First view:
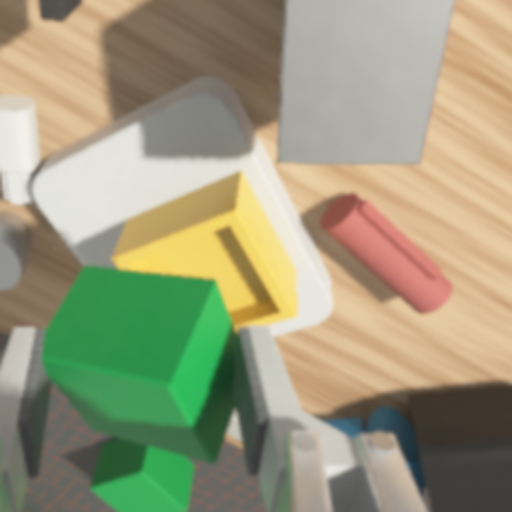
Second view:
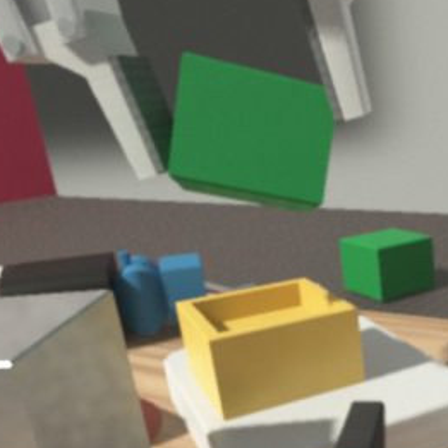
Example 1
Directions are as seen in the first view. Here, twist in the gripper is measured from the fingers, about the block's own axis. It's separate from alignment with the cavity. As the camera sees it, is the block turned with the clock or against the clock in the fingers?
against
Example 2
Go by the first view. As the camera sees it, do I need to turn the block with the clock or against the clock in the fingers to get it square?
with
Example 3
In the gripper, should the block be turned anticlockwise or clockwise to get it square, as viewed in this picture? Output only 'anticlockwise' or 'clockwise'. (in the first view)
clockwise
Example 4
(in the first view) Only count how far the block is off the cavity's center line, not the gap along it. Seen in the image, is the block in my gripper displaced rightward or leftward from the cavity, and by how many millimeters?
Leftward, 8.4 mm
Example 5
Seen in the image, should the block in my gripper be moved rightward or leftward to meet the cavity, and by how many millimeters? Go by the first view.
Rightward, 8.4 mm
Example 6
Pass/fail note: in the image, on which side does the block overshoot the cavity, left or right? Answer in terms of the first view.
Left
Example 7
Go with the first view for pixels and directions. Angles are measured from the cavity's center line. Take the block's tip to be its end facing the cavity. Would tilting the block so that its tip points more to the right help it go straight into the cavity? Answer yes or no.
no
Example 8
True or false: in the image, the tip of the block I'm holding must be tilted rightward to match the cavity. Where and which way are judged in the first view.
False
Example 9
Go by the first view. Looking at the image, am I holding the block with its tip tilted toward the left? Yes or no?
No
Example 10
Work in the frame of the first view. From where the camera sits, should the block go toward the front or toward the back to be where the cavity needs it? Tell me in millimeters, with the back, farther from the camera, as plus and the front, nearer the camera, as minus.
+19.1 mm
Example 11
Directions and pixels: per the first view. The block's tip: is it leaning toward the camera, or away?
toward
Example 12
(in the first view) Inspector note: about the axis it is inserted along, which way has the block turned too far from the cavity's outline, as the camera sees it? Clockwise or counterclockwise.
clockwise
